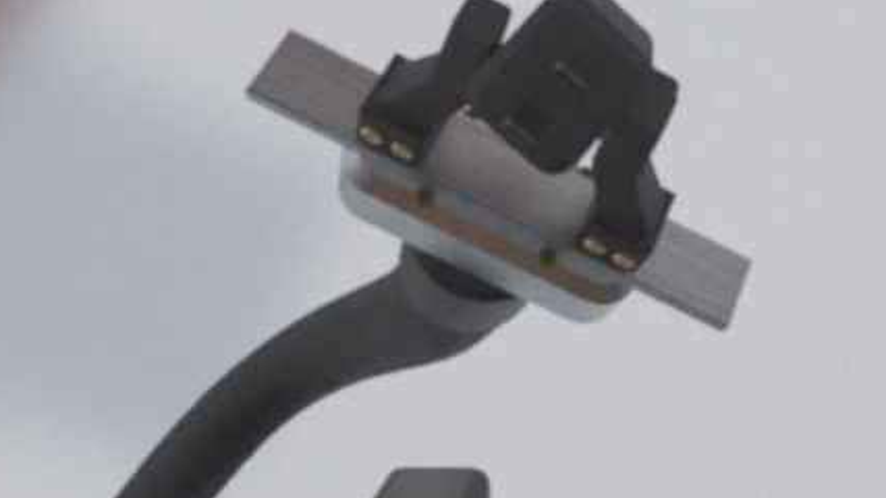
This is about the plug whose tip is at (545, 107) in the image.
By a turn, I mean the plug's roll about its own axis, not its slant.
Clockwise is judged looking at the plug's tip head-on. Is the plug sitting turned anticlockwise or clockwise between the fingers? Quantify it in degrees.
clockwise, 16°
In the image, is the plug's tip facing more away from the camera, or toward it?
toward
